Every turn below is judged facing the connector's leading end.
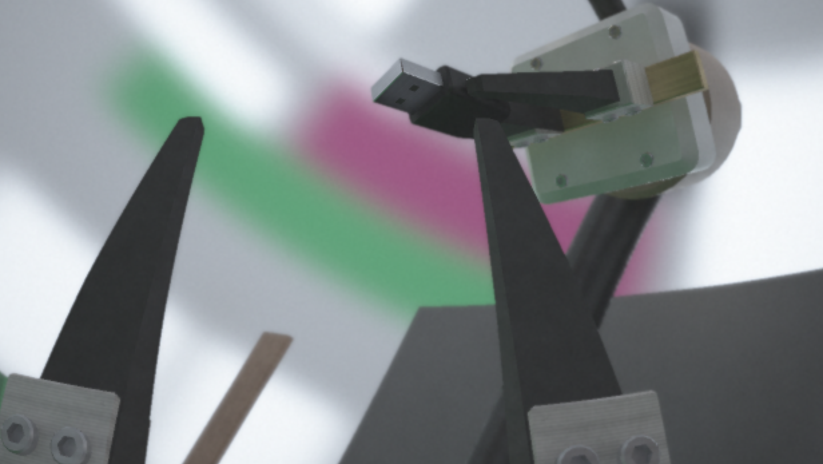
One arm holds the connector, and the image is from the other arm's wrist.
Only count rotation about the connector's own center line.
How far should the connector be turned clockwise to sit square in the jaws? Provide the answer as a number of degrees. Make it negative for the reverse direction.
17
